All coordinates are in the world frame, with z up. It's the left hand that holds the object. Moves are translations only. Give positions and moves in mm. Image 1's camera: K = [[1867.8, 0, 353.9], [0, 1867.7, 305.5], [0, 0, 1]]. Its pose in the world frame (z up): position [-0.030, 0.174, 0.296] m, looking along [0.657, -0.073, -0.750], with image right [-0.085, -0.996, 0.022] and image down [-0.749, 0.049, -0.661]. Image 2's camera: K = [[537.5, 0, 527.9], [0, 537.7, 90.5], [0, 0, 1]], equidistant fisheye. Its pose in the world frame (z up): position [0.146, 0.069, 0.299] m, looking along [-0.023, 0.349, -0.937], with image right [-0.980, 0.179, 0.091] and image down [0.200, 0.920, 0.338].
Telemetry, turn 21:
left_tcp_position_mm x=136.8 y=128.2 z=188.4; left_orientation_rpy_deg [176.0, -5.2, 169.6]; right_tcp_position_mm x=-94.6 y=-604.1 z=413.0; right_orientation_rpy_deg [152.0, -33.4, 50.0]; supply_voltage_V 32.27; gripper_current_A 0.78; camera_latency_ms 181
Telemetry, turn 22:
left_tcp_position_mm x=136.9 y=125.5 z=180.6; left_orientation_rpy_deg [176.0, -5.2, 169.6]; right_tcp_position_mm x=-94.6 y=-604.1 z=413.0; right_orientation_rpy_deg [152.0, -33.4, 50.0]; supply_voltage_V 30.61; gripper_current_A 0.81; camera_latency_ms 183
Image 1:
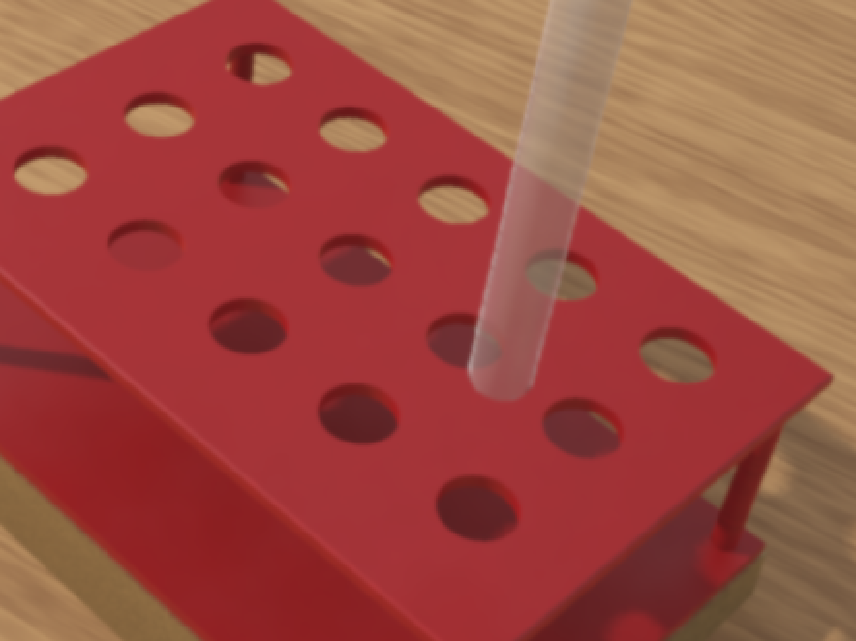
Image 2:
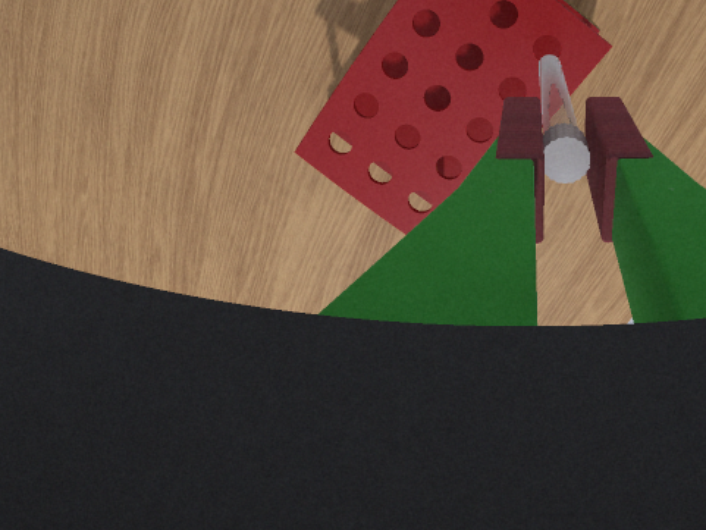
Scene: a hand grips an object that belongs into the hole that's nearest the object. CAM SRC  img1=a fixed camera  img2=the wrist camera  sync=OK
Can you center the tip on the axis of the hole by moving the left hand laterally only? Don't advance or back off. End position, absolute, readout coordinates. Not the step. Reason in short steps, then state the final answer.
Now at x=136.9 y=125.5 z=180.6
Move by x=-0.2 y=-1.2 z=-0.1
x: 136.9 - 0.2 = 136.7
y: 125.5 - 1.2 = 124.3
z: 180.6 - 0.1 = 180.5
Answer: x=136.7 y=124.3 z=180.5

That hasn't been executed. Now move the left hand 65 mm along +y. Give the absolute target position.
x=136.9 y=190.5 z=180.6
